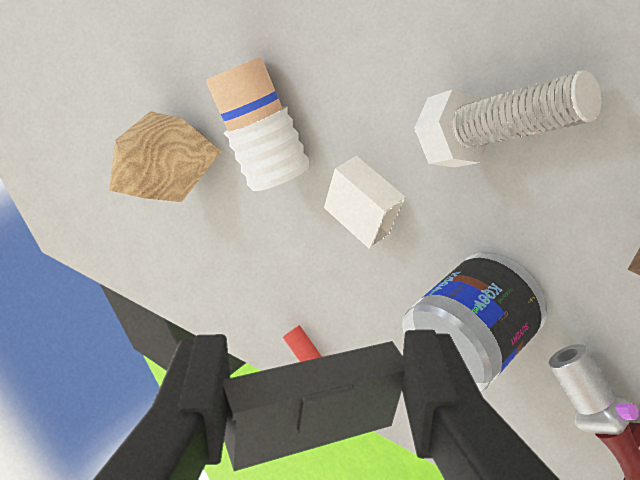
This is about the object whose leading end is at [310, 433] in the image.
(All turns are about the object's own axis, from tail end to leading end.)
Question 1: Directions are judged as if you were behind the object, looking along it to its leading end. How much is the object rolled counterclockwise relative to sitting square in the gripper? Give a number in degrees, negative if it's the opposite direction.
20
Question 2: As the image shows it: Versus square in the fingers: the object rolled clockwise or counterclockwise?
counterclockwise
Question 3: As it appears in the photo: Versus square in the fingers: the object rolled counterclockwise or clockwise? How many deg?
counterclockwise, 20 degrees
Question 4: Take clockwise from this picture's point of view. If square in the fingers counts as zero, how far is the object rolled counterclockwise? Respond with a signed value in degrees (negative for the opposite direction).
20
